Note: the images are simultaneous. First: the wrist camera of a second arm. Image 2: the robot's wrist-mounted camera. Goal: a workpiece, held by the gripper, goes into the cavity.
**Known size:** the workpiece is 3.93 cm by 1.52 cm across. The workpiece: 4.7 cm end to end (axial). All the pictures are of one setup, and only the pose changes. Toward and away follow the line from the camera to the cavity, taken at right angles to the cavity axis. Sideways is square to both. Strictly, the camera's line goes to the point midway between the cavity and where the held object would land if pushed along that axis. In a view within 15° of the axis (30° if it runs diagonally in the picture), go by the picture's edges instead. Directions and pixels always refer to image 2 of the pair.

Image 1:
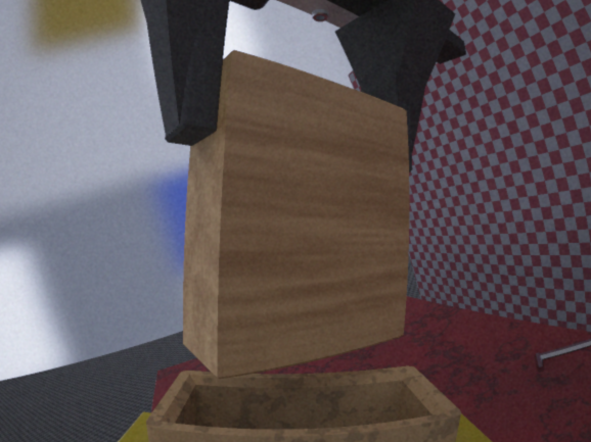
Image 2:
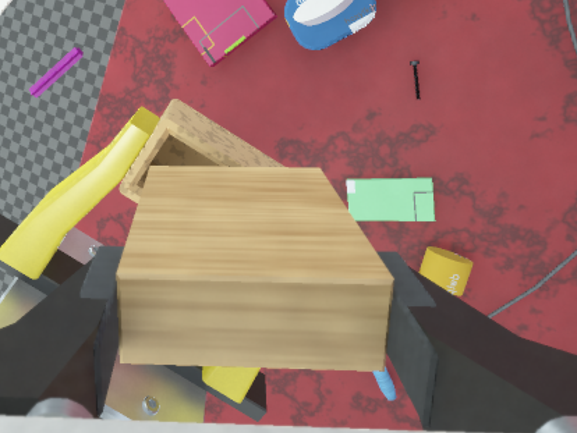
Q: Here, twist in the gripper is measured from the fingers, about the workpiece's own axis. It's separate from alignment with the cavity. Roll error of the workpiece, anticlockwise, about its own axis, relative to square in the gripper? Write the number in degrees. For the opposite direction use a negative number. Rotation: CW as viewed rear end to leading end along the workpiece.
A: 0

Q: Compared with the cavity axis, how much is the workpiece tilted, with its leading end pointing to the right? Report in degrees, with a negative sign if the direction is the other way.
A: -2

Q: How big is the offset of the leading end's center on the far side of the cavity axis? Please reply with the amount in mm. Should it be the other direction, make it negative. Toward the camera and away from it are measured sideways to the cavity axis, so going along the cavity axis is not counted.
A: -5.1
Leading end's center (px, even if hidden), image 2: (233, 196)
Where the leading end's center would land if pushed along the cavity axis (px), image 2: (232, 184)

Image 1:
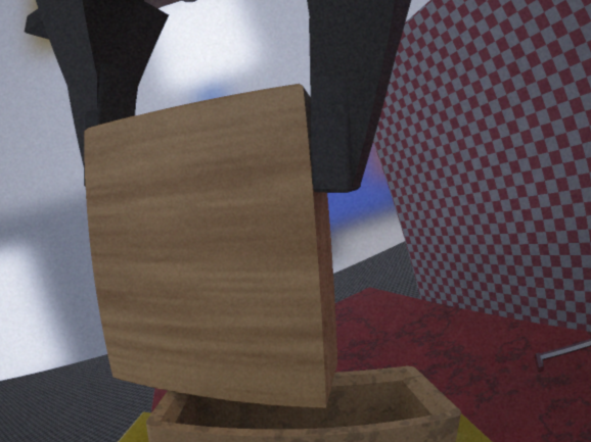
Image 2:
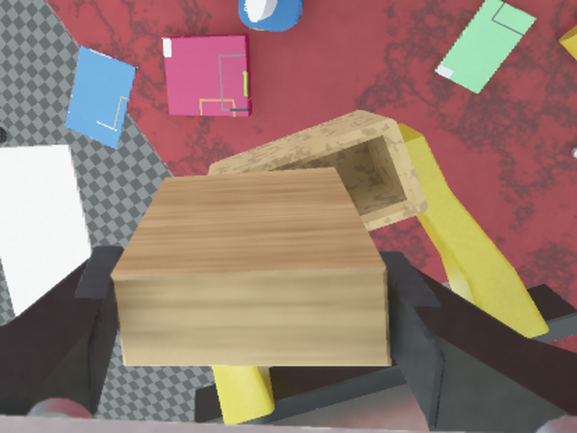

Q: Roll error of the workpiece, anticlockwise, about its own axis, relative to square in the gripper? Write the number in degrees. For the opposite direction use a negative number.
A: 6

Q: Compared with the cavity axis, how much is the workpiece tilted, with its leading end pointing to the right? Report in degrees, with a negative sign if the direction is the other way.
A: 5
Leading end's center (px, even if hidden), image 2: (250, 202)
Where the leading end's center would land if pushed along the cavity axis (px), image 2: (250, 200)

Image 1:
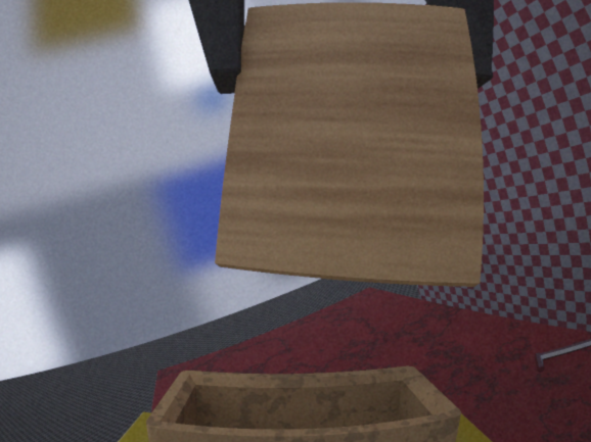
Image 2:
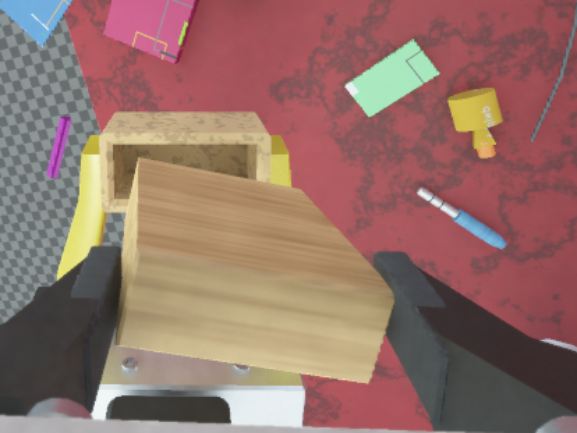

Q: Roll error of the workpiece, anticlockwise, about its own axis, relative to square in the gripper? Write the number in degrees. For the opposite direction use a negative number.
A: -13

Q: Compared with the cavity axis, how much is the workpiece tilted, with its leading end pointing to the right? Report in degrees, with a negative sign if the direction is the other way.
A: -5

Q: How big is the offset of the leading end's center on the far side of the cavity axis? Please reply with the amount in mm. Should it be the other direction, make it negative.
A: 0.0
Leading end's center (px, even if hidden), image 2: (213, 202)
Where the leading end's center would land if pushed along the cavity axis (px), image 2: (209, 172)

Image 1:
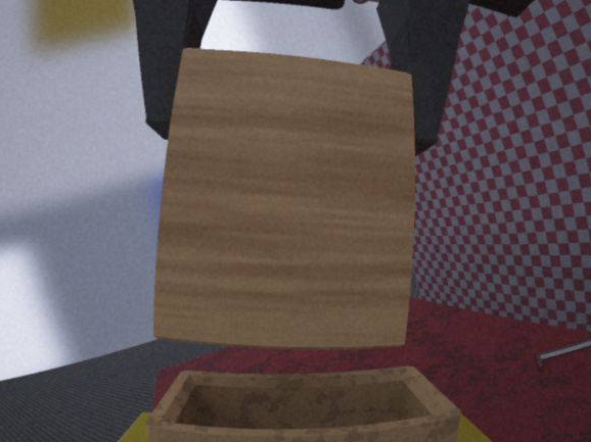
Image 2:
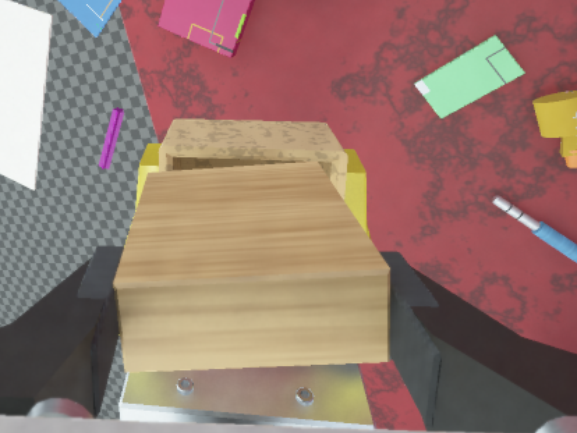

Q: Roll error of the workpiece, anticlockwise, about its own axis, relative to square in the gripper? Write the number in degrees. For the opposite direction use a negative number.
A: 5

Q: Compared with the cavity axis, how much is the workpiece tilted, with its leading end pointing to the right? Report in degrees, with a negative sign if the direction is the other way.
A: -4

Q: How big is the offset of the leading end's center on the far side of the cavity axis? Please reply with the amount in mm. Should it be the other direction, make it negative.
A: -3.5
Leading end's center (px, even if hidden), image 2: (233, 196)
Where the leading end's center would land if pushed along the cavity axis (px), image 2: (233, 179)
